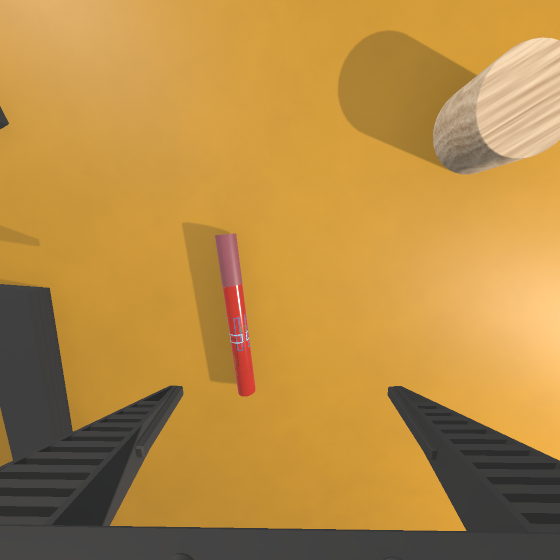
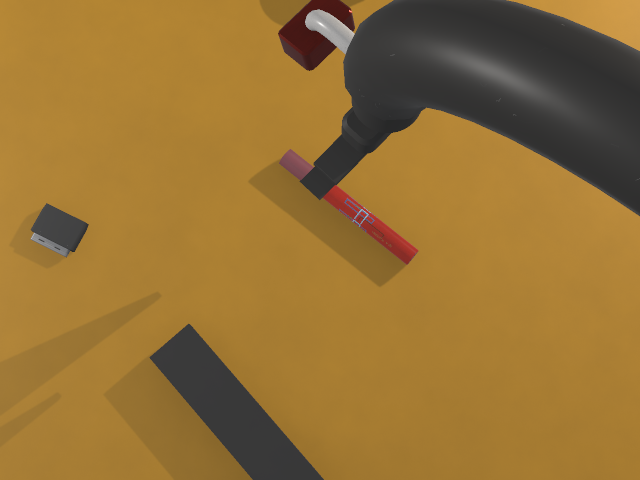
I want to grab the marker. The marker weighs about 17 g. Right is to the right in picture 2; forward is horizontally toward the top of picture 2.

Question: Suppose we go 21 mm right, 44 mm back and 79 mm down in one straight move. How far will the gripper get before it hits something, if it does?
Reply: All the way
